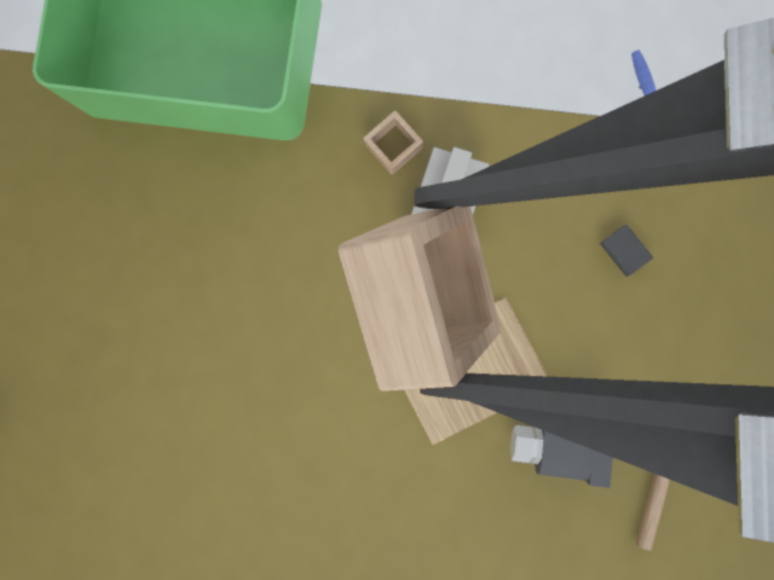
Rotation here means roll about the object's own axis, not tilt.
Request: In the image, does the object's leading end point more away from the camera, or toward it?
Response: away

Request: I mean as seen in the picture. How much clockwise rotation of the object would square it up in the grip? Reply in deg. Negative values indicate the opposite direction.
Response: 16.5
